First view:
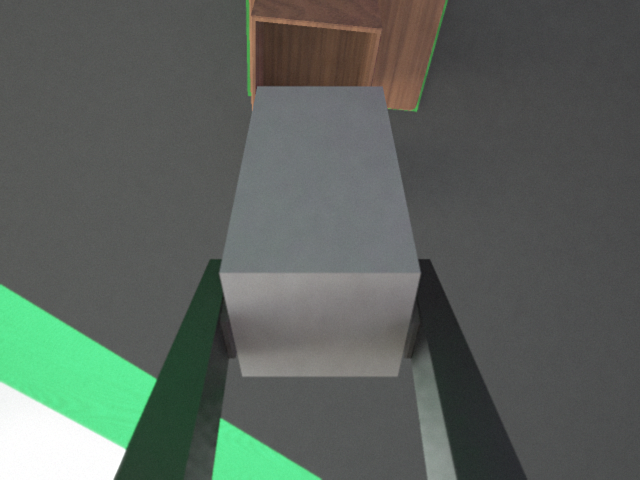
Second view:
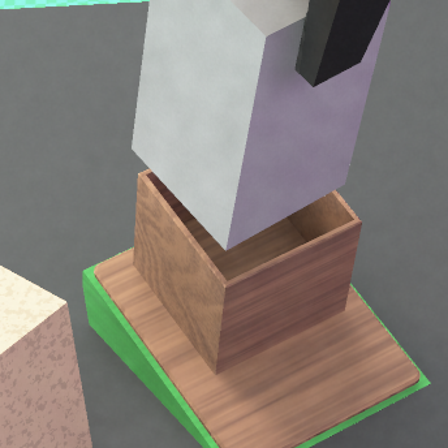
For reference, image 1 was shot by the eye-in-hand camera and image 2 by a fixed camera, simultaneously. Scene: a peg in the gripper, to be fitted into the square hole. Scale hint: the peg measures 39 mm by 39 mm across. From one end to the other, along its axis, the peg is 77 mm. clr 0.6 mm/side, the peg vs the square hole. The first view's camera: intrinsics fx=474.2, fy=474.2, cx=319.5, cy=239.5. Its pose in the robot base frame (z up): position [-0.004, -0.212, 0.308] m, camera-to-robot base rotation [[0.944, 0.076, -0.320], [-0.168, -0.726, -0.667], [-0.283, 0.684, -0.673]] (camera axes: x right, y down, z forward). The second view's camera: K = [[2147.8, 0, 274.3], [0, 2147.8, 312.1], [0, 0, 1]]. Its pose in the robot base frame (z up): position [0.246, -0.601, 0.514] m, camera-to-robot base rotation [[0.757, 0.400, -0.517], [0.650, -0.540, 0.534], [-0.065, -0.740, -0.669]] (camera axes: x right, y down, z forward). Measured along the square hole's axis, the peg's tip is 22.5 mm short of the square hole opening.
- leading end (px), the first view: (319, 140)
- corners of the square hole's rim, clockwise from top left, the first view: (255, 20), (377, 33), (358, 135), (255, 126)
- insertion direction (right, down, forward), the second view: [-0.09, 0.57, 0.82]

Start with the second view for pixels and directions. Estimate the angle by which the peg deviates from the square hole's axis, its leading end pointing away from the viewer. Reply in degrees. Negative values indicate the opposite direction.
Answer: -1.3

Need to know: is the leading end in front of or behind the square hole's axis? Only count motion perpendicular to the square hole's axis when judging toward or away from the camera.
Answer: in front
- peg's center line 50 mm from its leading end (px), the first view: (319, 244)
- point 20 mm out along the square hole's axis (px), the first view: (310, 114)
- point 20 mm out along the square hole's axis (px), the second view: (255, 149)
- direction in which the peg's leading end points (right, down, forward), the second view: [-0.13, 0.58, 0.80]
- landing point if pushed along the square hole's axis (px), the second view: (232, 219)
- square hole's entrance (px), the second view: (249, 197)
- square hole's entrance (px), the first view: (311, 83)
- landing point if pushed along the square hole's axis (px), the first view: (320, 104)
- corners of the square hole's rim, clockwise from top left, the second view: (145, 174), (271, 117), (354, 219), (227, 281)

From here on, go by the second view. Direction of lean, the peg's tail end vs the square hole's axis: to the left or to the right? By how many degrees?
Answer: right, 2.5°
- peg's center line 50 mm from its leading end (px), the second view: (263, 31)
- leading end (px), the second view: (238, 166)

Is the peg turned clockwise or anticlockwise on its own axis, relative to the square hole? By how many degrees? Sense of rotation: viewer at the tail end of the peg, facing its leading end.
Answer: anticlockwise, 5.5°

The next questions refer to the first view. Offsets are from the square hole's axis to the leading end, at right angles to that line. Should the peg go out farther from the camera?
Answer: No
